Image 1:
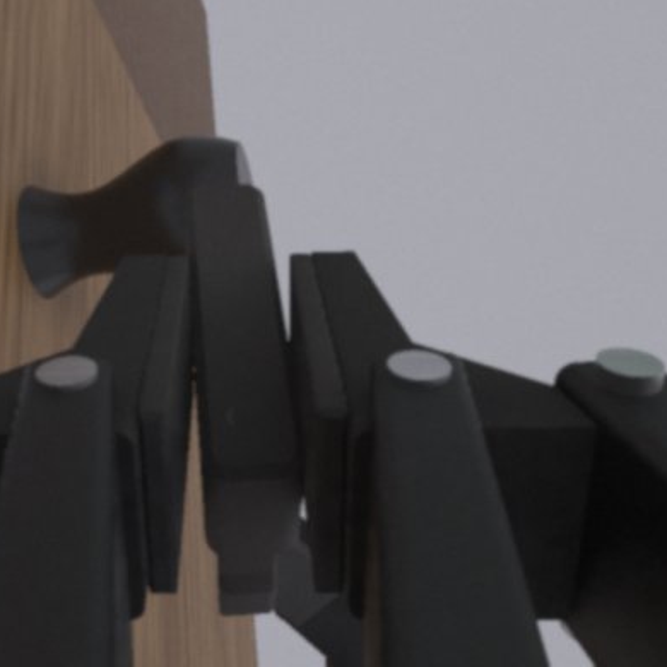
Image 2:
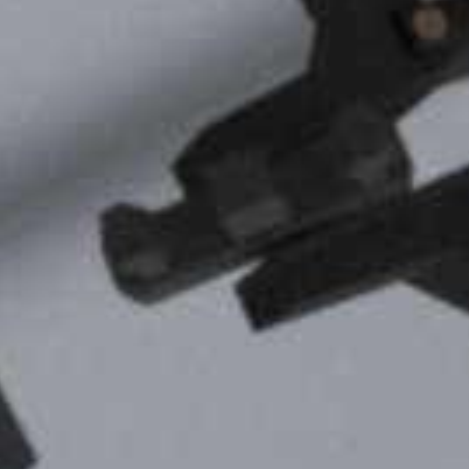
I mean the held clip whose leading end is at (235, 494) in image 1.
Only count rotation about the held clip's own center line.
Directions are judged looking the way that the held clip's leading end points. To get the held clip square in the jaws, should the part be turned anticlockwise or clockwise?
Clockwise
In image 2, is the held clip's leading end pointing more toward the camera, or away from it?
Toward
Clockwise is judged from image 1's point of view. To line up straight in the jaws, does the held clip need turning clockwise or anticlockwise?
Clockwise
